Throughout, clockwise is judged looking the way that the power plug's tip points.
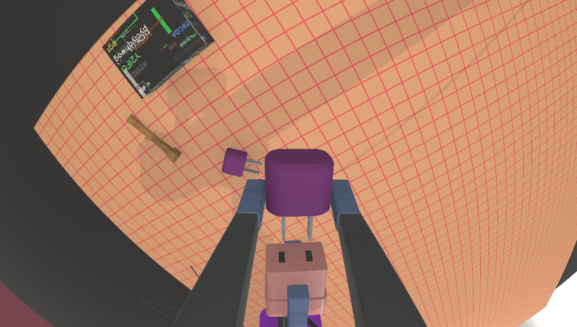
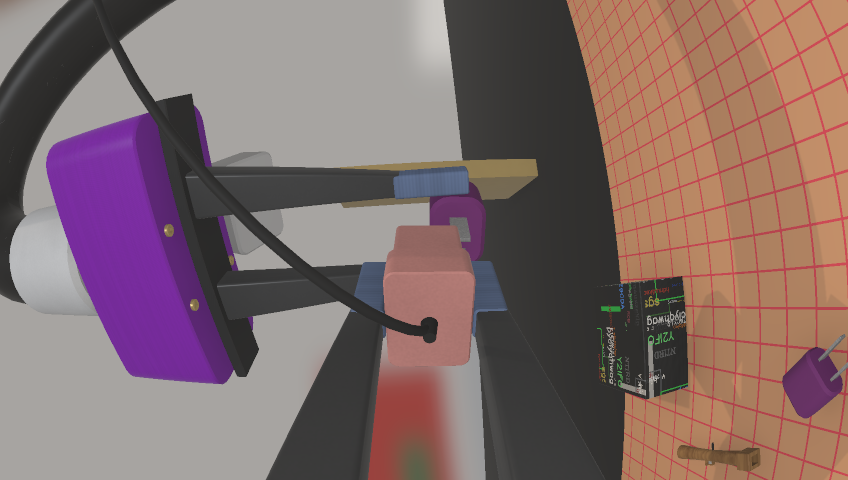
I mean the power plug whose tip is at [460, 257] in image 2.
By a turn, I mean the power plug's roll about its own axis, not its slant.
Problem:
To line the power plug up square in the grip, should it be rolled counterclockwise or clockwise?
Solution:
clockwise
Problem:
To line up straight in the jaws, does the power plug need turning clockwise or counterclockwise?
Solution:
clockwise
